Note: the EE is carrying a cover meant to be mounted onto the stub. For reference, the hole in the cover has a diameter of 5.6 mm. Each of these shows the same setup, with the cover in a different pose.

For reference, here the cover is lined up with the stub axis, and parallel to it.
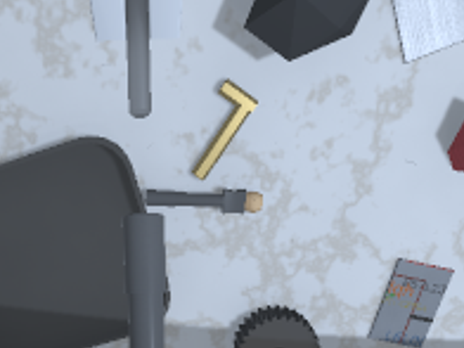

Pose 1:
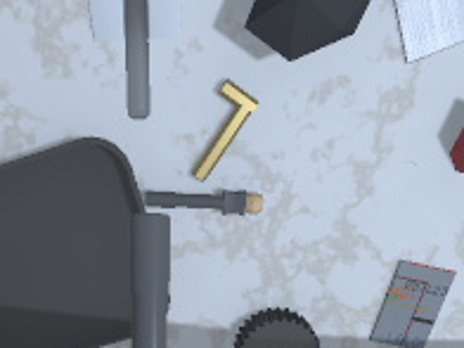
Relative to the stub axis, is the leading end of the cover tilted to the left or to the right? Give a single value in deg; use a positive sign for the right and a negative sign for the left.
2
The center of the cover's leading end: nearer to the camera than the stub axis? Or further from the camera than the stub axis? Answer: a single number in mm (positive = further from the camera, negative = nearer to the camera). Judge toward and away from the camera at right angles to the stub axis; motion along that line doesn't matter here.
3.1
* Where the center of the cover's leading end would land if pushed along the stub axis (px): (146, 121)

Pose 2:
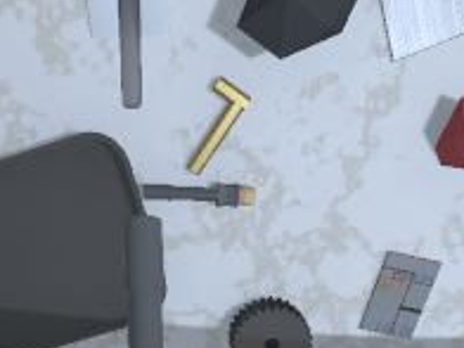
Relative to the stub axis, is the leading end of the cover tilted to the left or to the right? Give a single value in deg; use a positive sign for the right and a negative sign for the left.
0
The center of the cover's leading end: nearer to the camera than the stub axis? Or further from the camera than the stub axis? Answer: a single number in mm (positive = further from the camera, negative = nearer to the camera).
-2.8
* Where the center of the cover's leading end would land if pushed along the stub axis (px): (138, 103)

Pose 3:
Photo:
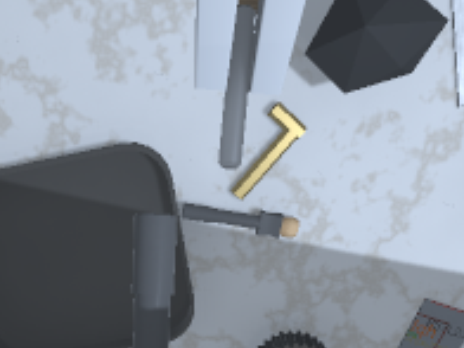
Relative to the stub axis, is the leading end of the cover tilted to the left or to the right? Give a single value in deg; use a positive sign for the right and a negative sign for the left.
-2
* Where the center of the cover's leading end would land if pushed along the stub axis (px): (159, 162)

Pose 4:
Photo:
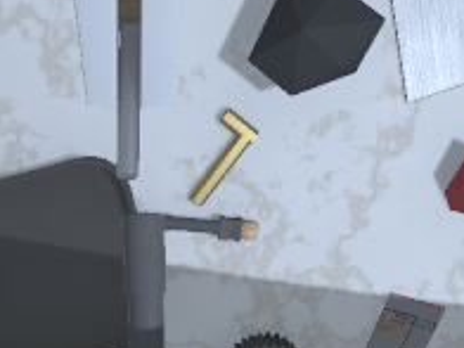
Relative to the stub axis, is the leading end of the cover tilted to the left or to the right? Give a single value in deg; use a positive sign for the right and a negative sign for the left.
-3
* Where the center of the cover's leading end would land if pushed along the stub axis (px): (144, 179)

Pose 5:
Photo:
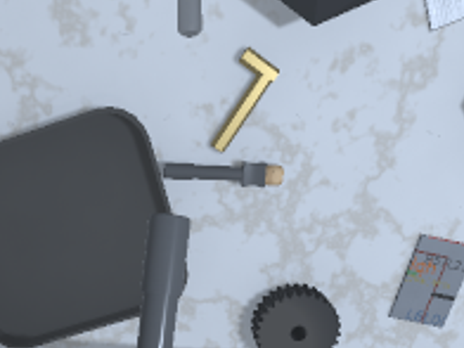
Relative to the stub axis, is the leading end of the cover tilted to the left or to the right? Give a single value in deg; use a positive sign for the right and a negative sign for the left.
8
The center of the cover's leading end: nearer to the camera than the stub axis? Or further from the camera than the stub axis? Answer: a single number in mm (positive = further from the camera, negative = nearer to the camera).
7.3
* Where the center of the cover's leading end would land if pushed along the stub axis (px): (165, 48)

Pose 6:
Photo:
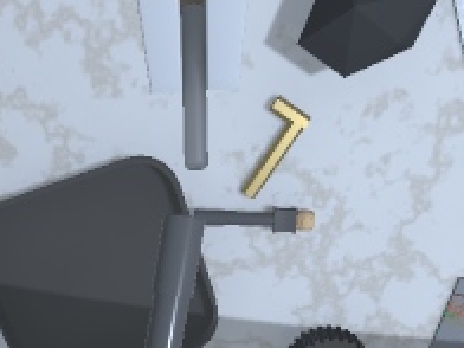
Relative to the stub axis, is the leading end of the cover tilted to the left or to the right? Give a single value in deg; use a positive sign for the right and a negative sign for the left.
11
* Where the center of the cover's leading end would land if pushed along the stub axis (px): (183, 174)

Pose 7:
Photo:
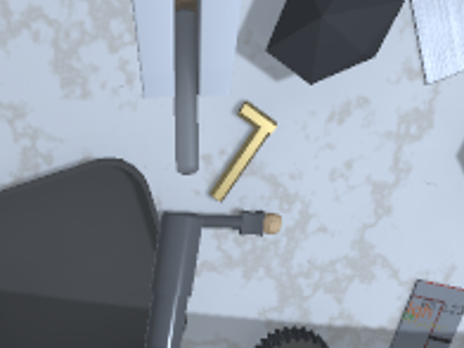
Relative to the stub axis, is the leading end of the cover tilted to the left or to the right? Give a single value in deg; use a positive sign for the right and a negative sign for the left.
10
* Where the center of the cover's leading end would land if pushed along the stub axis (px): (181, 176)
